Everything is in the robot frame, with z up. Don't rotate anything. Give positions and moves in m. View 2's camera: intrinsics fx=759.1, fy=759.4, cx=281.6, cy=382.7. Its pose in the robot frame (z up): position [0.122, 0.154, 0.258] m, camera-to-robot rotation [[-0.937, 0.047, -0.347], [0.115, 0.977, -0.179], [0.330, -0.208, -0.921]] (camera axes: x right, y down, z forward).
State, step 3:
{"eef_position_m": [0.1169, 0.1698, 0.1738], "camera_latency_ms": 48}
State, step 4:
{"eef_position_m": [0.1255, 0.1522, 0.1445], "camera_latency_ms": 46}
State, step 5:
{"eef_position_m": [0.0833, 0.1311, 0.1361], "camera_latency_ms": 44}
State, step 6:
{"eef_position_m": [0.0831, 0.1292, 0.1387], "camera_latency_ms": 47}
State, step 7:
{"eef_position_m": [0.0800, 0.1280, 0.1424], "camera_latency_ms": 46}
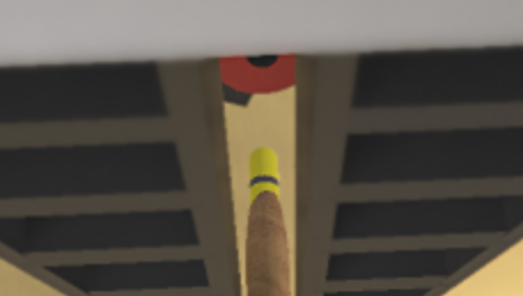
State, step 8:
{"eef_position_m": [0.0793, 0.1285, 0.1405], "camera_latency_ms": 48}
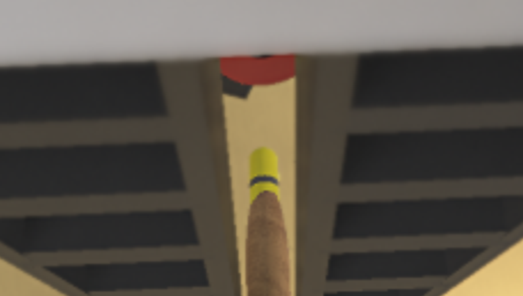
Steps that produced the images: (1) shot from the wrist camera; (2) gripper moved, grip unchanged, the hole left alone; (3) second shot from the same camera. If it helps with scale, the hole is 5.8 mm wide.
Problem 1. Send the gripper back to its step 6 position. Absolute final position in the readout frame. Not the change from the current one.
[0.0831, 0.1292, 0.1387]
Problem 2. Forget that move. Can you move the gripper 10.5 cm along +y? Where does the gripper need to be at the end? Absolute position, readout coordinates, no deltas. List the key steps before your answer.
Now at [0.0793, 0.1285, 0.1405]
Move by [0.0000, 0.1050, 0.0000]
x: 0.0793 + 0.0000 = 0.0793
y: 0.1285 + 0.1050 = 0.2335
z: 0.1405 + 0.0000 = 0.1405
So: [0.0793, 0.2335, 0.1405]
